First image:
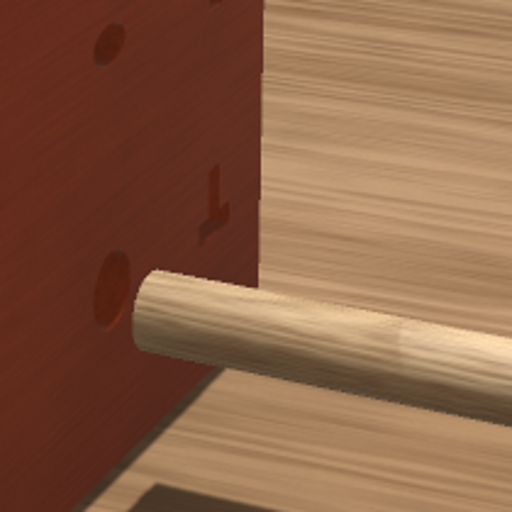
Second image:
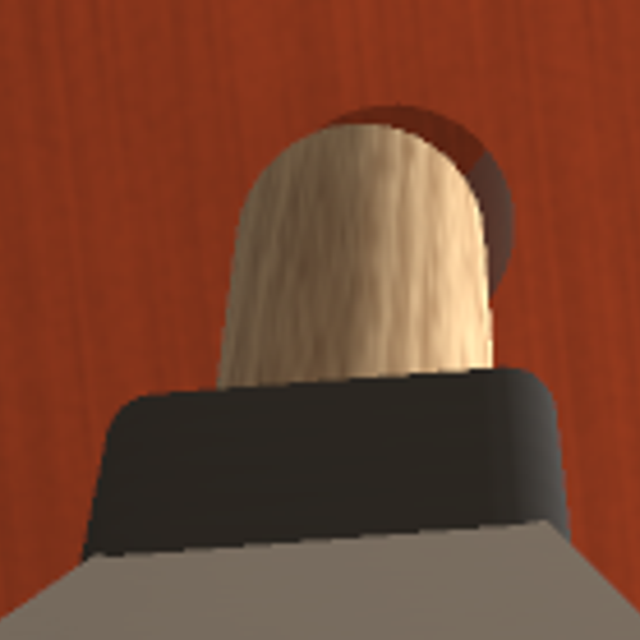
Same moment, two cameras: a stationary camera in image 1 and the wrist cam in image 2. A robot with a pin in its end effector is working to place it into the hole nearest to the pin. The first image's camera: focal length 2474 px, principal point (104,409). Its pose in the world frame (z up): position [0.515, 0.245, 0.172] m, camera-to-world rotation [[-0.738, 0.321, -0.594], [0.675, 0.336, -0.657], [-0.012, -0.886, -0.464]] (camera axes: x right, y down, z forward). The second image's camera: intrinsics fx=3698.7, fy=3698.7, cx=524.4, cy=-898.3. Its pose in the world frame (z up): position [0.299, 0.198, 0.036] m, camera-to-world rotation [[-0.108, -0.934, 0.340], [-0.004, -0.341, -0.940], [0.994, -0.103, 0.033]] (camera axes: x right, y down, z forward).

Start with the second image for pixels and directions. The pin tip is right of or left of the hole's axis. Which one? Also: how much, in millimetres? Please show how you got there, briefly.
Tip at (360,247), hole at (391,226)
Gap along the axis ≈ 6.3 mm
Pushed straight in, it lands at (361,202)
Its miss has a component of 30.7 px left
Scale that way ≈ 21.62 px/mm
Offset = 30.7 / 21.62 = 1.4 mm
So: 1.4 mm left

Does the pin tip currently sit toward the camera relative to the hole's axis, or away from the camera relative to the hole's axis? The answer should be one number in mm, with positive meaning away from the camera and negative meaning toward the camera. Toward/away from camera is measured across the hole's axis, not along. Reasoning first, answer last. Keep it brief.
The second image: tip at (360,247), hole at (391,226)
The first image: tip at (150,310), hole at (112,289)
Let g be the gap along the axis, d the offset away from the second image's camera, and s the offset to the right in the second image
s ≈ -1.4 mm
In the second image it looks 0.9 mm out along the axis: 0.31 g + 0.95 d + 0.01 s = 0.9
In the first image it looks 5.6 mm out along the axis: 0.91 g + 0.38 d - 0.14 s = 5.6
Solving: g = 6.4 mm, d = -1.1 mm
So: -1.1

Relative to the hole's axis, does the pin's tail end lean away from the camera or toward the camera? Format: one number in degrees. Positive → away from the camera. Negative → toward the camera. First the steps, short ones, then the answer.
Tip at (360,247)
10 mm back along its center line: (357,325)
If it were straight, that would be at (357,325)
The difference has a component of 0.0 px toward the camera
At about 23.74 px/mm, that's 0.0 / 23.74 = 0.0 mm
Its tail end leans asin(0.0 / 10) = 0° that way
So: 0

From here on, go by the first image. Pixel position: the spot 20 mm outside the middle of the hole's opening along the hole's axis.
(247,316)

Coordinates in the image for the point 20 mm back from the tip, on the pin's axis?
(287,337)

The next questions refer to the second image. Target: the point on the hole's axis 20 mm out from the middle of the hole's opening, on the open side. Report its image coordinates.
(391,384)

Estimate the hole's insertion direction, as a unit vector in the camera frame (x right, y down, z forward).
[-0.03, -0.02, 1.00]

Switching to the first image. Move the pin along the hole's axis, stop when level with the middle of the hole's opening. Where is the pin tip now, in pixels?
(108,301)
